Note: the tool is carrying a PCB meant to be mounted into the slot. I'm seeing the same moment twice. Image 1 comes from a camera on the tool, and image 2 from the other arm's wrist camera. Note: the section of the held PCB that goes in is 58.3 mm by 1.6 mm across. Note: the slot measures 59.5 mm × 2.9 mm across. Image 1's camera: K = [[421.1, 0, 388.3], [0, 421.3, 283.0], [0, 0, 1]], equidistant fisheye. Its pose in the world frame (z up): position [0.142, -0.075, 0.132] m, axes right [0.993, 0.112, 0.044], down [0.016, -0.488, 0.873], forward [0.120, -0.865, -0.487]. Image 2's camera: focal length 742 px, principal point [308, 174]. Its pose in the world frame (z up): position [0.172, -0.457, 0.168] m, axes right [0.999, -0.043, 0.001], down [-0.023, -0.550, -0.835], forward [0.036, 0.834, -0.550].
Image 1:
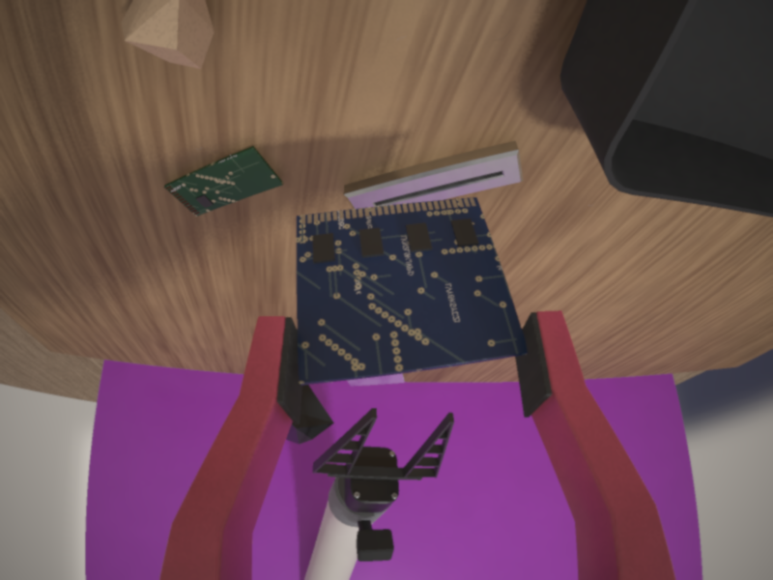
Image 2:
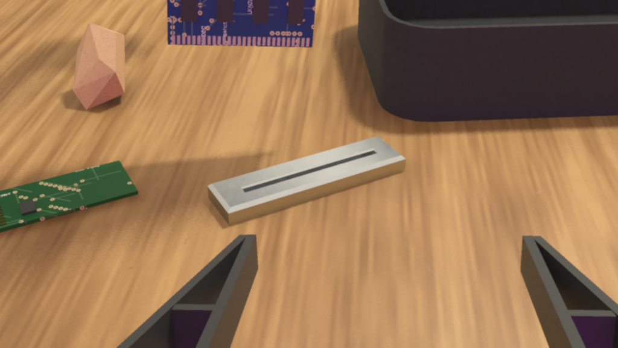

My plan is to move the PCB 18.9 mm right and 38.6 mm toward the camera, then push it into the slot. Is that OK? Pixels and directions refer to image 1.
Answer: No. That move goes the wrong way. Tilt the PCB's back end 6 degrees left and 4 degrees away from the camera, pivoting on its leading end. Twist it 19 degrees counterclockwise, as seen from its back end. Move the PCB 18.9 mm right and 38.6 mm away from the camera. Then guide it straight in.
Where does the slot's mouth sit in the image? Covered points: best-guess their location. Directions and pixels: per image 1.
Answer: [437, 189]
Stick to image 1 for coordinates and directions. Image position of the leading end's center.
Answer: [387, 206]
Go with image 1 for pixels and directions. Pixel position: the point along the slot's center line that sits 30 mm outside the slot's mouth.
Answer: [445, 244]
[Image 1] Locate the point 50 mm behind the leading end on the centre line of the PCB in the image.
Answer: [414, 351]
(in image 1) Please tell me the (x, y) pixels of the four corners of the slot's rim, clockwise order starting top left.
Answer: [373, 203], [502, 171], [503, 175], [375, 207]
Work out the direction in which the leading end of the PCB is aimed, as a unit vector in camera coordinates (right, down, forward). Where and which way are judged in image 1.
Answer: [-0.13, -0.83, 0.55]
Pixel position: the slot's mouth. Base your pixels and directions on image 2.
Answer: [312, 169]
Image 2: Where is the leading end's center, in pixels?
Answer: [241, 45]
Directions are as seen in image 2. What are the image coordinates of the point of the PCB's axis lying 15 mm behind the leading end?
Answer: [242, 9]
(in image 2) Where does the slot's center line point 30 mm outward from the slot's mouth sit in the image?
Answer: [312, 102]
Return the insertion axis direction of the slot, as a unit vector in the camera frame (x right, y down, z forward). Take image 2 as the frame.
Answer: [0.00, 0.84, 0.55]
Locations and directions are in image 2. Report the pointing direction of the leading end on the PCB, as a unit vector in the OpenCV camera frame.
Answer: [-0.08, 0.88, 0.47]
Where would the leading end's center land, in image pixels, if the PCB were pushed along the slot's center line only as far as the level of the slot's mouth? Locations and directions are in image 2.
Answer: [245, 129]
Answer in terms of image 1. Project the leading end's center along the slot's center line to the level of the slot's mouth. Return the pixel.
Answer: [383, 127]
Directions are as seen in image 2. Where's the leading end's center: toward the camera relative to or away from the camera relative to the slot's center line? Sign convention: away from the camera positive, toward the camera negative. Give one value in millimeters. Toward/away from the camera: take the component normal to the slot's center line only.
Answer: +33.2
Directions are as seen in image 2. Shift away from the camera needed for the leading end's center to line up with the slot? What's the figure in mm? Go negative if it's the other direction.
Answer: -33.2
